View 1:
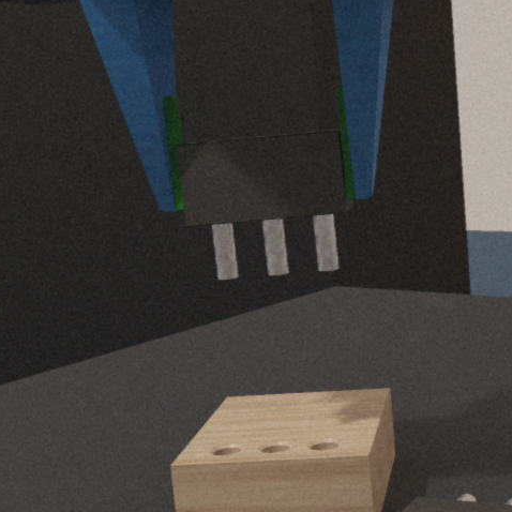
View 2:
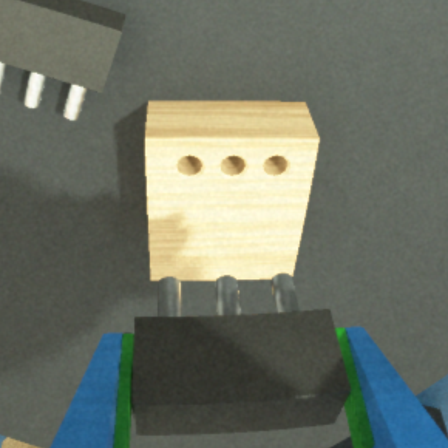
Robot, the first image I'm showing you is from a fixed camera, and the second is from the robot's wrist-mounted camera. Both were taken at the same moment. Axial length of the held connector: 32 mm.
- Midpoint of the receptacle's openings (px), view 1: x=275, y=446
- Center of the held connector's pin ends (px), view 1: x=278, y=273
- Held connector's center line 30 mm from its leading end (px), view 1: x=263, y=146
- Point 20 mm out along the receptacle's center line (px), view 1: x=267, y=367
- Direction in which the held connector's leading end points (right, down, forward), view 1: [0.09, 0.99, 0.14]
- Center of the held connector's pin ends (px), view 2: x=225, y=282
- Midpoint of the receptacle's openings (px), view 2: x=233, y=167
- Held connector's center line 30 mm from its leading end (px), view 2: x=239, y=407
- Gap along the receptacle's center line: 43 mm
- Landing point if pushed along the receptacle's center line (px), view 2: x=215, y=162
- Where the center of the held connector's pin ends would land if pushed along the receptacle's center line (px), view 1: x=294, y=447

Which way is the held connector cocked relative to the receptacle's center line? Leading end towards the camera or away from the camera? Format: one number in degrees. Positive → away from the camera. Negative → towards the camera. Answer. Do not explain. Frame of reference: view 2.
-1

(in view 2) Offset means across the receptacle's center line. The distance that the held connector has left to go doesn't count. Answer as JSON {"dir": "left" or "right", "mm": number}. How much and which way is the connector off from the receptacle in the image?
{"dir": "left", "mm": 5}

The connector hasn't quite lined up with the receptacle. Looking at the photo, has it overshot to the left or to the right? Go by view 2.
It has overshot to the left.

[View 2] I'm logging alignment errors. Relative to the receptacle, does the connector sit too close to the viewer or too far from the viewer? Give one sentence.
It sits too close to the viewer.

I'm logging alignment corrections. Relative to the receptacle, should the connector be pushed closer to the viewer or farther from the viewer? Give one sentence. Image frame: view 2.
It should be pushed farther from the viewer.

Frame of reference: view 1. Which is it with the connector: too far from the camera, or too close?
Too close to the camera, 3 mm.

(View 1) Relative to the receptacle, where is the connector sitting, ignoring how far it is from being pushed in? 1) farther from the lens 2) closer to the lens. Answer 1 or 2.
2
